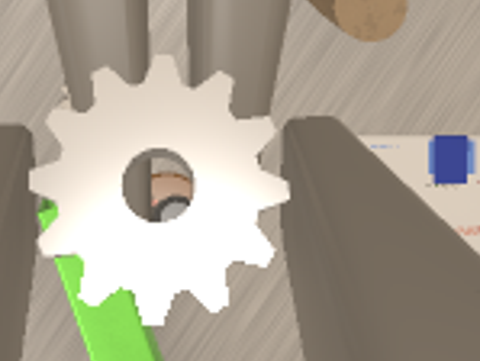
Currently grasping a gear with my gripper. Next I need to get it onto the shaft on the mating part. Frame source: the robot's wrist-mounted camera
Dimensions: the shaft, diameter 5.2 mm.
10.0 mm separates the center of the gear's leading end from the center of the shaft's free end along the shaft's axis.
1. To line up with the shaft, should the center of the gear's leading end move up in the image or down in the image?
down
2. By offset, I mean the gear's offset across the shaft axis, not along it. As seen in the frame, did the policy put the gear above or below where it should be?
Above
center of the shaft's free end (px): [177, 219]
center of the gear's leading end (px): [158, 192]
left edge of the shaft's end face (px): [160, 219]
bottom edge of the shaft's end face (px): [177, 236]
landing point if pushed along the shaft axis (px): [157, 193]
